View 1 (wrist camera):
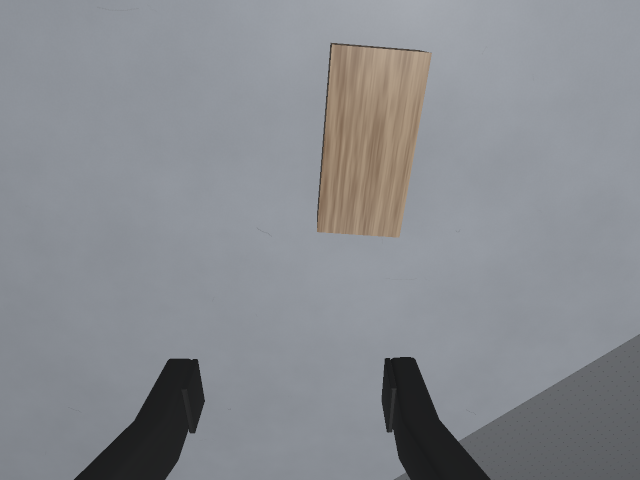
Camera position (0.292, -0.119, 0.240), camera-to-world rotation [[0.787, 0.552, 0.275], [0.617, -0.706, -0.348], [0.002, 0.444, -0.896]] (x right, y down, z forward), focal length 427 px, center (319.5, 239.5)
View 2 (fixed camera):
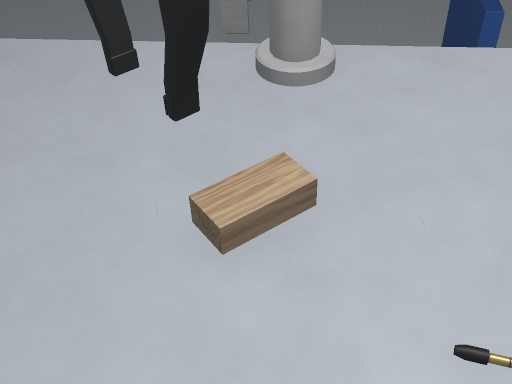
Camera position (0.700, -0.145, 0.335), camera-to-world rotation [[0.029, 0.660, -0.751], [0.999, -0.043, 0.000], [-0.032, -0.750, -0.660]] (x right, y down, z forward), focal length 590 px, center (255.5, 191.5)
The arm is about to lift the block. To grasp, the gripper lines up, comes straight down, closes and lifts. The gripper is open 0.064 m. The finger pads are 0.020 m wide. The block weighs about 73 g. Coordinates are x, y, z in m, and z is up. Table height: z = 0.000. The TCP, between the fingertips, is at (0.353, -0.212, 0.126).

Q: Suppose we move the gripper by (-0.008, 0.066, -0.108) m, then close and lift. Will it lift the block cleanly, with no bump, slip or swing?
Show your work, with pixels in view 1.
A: Open fingertips: (305, 144) and (428, 144)
Their height above the table: 0.019 m
Way in: clear.
The fingers overlap it by 0.010 m from their tips.
Width at the pads: 0.046 m
Once gripped, the pads press on it about 5° from head-on.
Weight: about 73 g
Center of mass: (366, 143), 0.001 m horizontally from the middle of where it's gripped
The pads can hold that.
Answer: Yes
